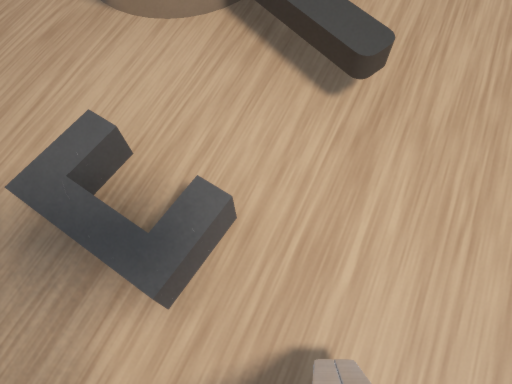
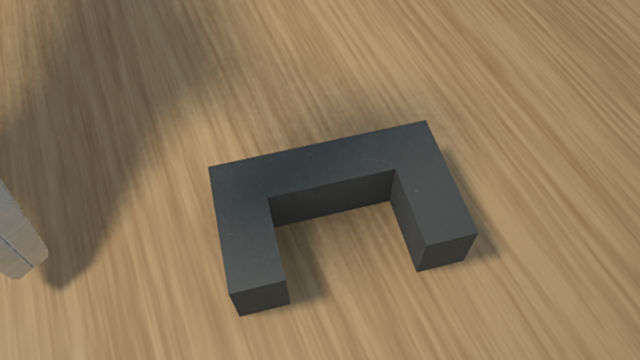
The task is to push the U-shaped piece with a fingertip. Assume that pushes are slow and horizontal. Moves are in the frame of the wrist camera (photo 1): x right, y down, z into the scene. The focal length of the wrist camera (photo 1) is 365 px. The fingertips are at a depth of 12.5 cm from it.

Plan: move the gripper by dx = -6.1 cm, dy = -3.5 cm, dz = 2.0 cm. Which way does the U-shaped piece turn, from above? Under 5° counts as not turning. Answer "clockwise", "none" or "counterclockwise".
none
